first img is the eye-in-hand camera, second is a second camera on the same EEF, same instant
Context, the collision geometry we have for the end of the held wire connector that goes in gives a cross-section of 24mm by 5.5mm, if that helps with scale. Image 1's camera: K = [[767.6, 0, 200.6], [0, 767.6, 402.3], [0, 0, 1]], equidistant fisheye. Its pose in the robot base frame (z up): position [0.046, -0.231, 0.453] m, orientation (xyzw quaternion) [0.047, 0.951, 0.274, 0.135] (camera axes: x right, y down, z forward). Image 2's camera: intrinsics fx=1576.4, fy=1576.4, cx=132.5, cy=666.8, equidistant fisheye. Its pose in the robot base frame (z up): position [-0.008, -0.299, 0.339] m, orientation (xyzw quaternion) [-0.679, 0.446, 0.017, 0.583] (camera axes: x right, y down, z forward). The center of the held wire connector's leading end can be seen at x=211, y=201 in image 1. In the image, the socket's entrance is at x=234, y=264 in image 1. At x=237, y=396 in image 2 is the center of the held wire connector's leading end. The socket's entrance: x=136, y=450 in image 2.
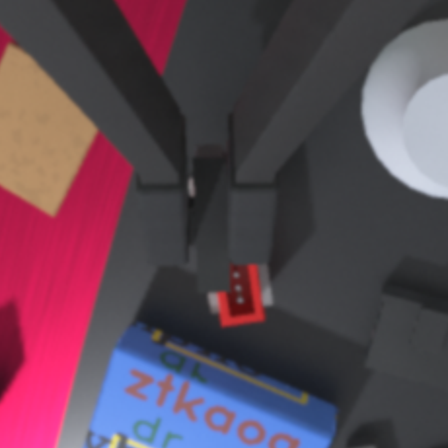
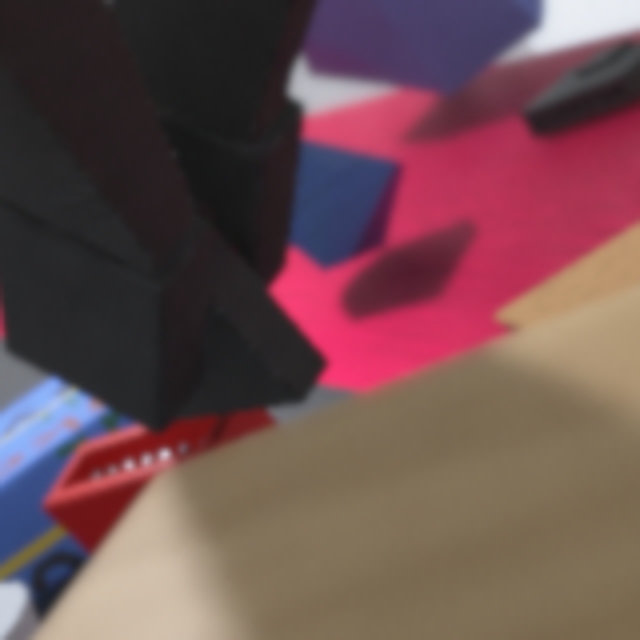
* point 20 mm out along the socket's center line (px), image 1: x=239, y=302
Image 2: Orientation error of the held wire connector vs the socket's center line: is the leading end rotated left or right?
left
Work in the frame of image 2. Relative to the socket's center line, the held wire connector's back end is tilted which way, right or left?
right
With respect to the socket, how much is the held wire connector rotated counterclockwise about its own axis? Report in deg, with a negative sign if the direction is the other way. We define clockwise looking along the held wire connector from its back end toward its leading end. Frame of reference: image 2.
-7
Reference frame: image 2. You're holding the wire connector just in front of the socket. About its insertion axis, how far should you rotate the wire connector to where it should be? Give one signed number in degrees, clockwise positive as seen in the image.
-7°
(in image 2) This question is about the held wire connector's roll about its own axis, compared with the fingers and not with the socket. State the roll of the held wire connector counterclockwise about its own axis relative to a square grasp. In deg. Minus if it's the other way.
1
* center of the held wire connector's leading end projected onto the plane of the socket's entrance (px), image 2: x=241, y=400
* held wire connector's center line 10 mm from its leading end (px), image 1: x=211, y=213
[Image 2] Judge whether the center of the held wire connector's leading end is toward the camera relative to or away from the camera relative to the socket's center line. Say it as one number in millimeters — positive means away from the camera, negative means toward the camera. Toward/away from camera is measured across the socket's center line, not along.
-11
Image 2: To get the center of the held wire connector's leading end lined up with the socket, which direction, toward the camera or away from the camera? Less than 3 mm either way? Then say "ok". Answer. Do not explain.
away
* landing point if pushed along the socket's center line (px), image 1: x=211, y=200
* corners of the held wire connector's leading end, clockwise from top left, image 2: x=178, y=387, x=333, y=361, x=304, y=406, x=150, y=427
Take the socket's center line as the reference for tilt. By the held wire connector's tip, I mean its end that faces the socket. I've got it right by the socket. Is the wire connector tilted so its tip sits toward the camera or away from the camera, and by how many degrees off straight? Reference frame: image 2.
Tip away from the camera, 2°
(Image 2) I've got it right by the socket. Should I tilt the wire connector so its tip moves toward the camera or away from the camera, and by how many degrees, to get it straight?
Tip toward the camera, 2°
